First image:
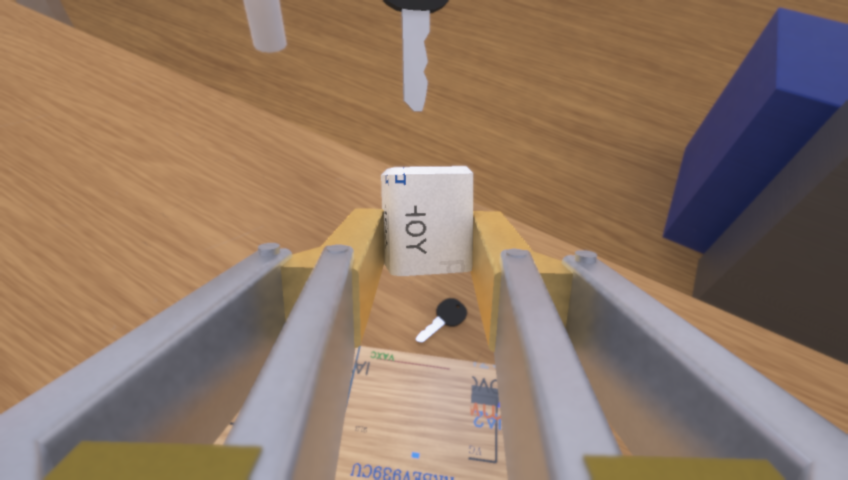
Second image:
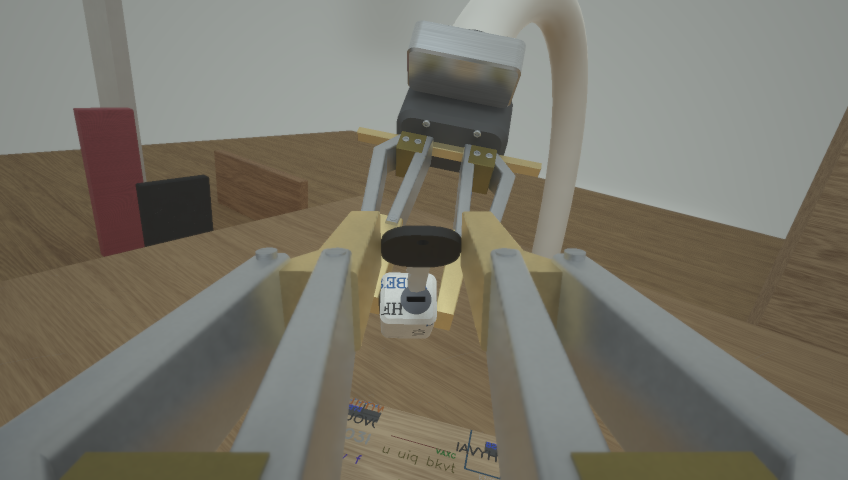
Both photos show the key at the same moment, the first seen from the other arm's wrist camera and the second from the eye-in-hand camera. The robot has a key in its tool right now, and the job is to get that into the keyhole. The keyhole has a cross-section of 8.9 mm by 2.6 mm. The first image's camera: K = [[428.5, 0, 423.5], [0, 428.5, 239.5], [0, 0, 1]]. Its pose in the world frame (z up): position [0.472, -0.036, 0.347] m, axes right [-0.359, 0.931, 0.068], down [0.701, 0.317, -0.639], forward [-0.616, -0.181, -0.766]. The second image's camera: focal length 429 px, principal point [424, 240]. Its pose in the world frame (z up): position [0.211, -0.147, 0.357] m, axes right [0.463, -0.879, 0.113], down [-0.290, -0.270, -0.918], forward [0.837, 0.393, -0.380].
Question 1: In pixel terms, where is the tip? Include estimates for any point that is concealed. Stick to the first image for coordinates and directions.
[417, 111]

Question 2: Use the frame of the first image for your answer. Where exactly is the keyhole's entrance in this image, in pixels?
[413, 168]

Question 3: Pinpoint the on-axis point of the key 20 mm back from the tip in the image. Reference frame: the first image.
[416, 46]

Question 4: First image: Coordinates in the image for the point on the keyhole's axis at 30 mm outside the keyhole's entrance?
[411, 72]

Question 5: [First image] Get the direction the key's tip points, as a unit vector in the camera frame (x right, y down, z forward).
[0.02, 0.99, 0.15]

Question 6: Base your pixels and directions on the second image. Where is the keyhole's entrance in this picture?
[416, 299]

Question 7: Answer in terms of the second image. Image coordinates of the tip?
[414, 289]

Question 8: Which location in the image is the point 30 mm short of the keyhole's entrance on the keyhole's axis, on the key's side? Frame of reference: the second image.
[420, 277]

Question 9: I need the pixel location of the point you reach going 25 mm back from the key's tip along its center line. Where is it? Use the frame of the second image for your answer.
[417, 268]

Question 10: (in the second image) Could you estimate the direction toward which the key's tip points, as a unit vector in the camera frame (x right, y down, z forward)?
[-0.07, 0.43, 0.90]

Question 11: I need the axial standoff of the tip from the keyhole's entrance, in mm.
18.2

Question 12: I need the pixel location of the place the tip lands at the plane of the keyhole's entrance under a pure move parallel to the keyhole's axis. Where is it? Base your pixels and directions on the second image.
[412, 301]

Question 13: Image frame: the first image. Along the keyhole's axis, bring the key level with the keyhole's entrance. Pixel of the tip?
[418, 168]

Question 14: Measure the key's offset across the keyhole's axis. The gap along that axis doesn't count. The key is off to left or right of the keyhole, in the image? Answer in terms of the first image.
Right

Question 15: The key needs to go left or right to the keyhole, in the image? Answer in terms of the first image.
Left

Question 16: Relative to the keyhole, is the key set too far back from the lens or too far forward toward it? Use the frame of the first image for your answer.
Too far back from the lens, 1.6 mm.

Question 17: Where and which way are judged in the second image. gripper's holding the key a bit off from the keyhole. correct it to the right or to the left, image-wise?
to the right

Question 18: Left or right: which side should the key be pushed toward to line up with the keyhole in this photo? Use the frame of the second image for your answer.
right
